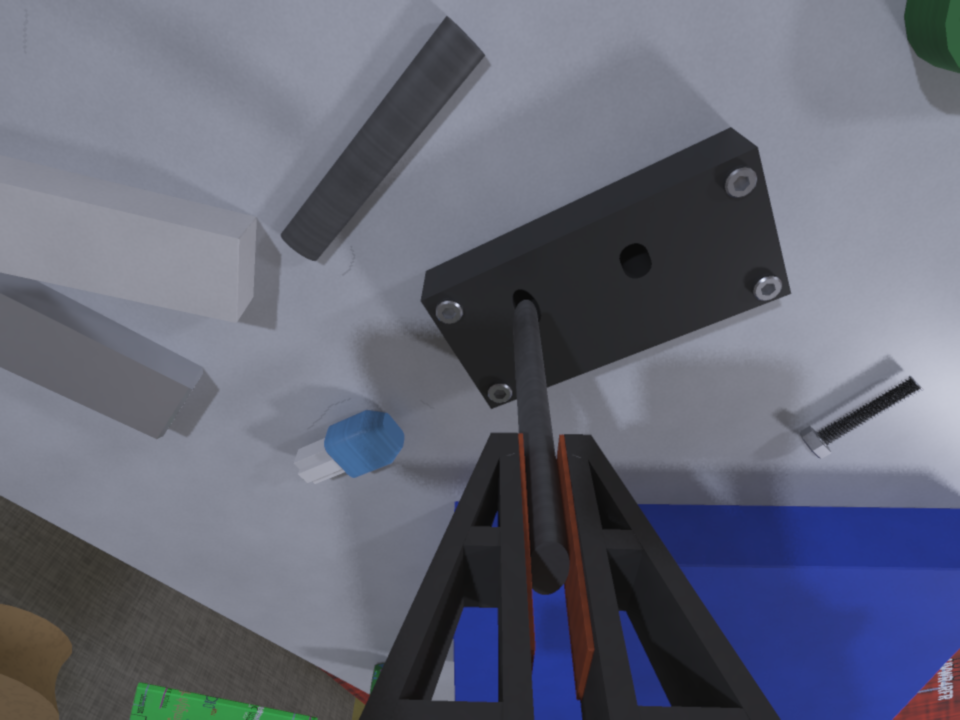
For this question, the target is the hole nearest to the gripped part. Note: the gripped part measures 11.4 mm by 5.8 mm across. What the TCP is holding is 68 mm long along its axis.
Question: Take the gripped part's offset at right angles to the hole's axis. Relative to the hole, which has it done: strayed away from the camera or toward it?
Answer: toward

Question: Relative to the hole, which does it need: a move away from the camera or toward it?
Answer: away

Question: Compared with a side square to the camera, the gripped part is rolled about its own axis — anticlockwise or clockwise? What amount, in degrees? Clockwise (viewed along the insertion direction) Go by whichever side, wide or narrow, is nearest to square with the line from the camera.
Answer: clockwise, 8 degrees

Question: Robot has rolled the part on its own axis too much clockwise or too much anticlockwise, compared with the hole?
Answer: clockwise

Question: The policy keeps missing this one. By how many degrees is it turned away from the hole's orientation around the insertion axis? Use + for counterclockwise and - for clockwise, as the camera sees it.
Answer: -28°

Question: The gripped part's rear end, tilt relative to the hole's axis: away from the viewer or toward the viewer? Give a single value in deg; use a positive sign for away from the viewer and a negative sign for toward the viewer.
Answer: -2

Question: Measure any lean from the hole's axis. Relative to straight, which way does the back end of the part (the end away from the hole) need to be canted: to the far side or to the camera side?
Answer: Far side
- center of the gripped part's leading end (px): [525, 321]
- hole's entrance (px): [526, 308]
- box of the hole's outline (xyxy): [512, 289, 540, 325]
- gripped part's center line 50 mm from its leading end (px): [539, 475]
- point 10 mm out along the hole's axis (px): [528, 328]
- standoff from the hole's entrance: 15.3 mm
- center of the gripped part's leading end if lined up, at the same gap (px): [530, 340]
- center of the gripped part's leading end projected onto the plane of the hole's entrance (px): [521, 289]
